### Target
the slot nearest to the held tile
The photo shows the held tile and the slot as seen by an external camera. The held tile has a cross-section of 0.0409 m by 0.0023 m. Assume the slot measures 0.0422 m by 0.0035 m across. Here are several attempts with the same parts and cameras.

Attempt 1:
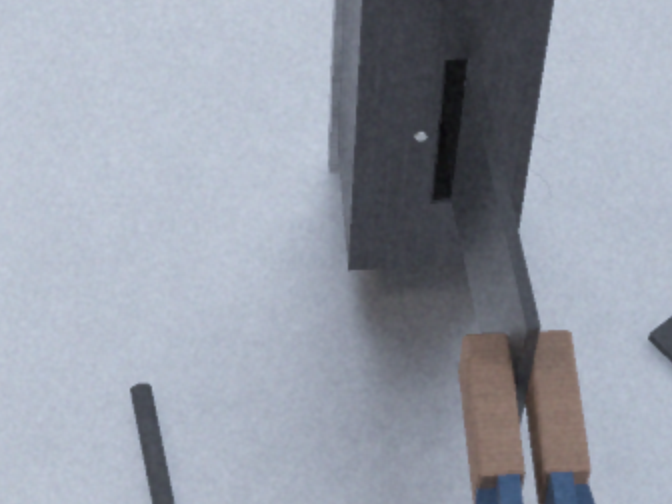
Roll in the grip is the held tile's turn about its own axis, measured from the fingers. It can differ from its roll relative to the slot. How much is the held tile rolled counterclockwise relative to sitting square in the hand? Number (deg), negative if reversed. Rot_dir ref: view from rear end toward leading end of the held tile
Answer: -0.1
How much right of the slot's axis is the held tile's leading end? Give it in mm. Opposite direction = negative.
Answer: +2.5
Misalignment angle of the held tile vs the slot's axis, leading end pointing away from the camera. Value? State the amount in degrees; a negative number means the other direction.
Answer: -3.0
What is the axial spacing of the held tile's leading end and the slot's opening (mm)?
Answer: 2.4 mm

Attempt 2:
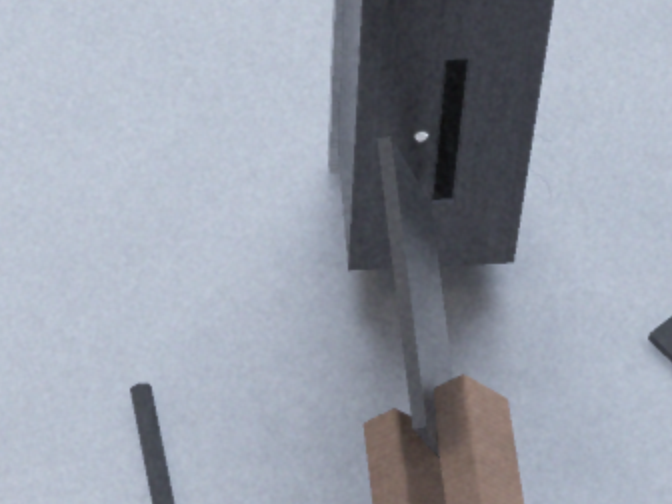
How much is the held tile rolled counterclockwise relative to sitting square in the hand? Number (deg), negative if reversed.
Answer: -25.4
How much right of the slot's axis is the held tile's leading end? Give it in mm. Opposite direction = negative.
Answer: -8.4
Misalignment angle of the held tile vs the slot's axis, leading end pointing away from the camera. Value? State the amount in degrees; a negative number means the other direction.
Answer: -16.4
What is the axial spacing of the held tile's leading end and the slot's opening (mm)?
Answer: 8.3 mm
